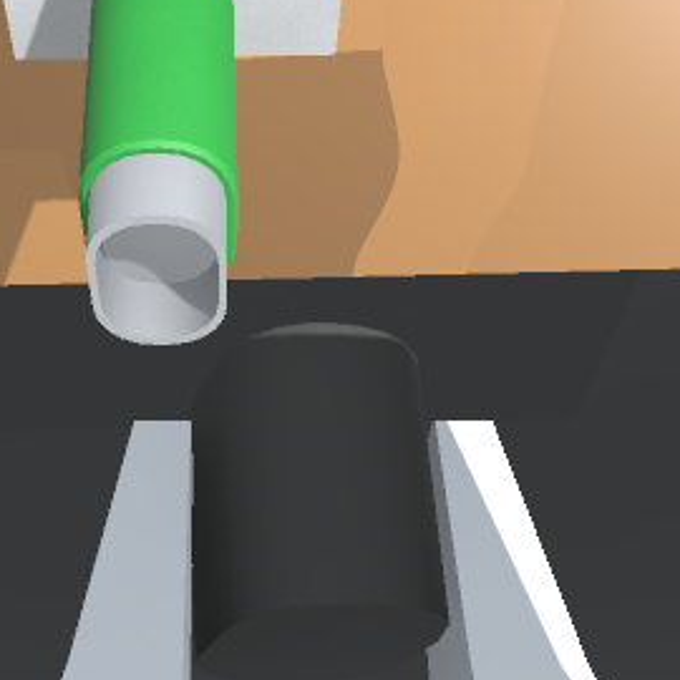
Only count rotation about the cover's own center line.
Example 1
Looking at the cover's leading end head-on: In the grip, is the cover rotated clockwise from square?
No
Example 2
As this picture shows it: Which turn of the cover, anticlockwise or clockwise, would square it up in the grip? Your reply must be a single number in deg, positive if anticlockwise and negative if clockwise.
17
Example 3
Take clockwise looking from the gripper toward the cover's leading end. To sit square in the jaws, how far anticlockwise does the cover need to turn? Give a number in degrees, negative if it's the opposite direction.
17
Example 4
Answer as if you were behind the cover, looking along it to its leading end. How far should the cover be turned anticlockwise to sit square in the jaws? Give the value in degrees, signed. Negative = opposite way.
17
